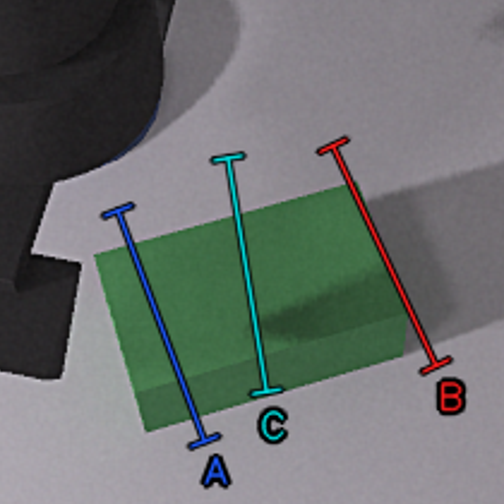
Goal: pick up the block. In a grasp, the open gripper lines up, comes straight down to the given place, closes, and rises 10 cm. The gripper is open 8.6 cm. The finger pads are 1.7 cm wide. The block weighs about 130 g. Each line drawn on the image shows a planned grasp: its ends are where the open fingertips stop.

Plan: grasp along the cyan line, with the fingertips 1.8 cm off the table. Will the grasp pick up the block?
Yes.
